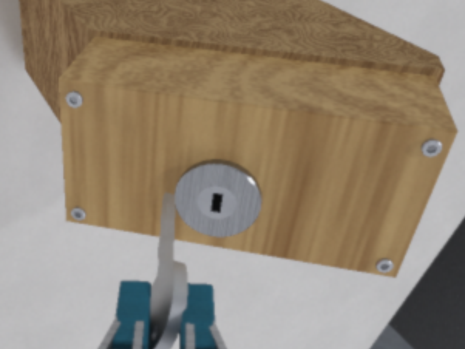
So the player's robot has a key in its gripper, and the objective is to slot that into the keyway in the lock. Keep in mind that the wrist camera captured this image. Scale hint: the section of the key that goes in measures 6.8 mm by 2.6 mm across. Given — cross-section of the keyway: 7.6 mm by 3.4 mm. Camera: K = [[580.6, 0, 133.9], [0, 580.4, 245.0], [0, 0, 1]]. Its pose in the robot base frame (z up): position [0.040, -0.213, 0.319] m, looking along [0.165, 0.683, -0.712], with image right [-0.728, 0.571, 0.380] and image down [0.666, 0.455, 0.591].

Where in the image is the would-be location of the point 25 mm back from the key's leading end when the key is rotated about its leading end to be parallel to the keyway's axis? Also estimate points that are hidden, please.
(151, 243)

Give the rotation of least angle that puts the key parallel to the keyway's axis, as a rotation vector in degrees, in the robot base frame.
[10, 4, -4]

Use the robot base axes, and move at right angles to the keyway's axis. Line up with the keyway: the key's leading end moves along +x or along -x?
-x

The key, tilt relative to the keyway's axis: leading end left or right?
Left

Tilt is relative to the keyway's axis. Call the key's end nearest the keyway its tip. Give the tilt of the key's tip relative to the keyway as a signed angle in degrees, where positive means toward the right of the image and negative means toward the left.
-10°

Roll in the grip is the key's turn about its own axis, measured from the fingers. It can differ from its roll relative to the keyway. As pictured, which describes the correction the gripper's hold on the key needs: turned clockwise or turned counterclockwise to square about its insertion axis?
It needs to be turned counterclockwise.

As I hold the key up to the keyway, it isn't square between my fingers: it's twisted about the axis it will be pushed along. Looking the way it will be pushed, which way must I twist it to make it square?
Counterclockwise

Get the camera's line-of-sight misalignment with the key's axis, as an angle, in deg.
41

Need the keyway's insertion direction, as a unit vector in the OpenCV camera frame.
[0.23, -0.61, 0.76]

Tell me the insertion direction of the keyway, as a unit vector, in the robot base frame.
[-0.45, 0.38, -0.81]

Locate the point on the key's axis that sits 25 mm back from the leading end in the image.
(165, 252)

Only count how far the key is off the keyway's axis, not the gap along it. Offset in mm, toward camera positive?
4.1 mm

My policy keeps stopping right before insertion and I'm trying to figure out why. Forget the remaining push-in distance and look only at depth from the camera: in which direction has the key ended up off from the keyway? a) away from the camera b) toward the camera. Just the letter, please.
b

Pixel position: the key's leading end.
(168, 195)

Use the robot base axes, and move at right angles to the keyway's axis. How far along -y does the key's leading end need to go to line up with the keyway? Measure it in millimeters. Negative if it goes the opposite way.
-12.6

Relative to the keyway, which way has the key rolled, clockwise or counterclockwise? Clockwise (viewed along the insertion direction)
Clockwise

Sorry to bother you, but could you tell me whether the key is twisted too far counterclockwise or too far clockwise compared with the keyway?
Clockwise

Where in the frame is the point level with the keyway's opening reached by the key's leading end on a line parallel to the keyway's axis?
(173, 179)

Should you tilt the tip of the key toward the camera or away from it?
away

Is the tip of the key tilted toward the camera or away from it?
toward

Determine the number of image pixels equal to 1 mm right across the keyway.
3.0

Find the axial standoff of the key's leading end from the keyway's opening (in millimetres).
9.5

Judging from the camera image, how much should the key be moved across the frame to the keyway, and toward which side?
15.7 mm toward the right

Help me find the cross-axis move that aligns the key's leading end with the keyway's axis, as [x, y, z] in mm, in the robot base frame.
[-5.3, 12.6, 8.8]

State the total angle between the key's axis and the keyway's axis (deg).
12
